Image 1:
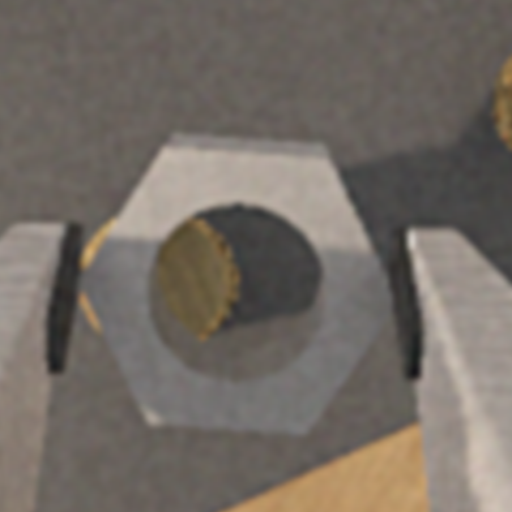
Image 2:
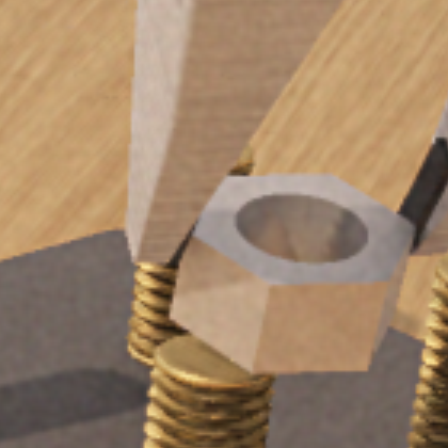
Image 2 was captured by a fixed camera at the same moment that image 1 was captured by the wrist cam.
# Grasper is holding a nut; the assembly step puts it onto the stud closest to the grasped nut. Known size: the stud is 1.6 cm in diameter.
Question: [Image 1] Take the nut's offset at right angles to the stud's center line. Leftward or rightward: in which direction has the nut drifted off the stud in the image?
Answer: Rightward

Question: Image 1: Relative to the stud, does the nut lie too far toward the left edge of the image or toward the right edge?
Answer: It lies too far toward the right edge.

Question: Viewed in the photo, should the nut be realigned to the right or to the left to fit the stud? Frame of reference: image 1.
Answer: Left

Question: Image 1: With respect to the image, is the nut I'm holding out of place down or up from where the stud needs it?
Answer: up

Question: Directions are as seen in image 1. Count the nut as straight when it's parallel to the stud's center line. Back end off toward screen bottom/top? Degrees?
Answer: Toward screen bottom, 10°
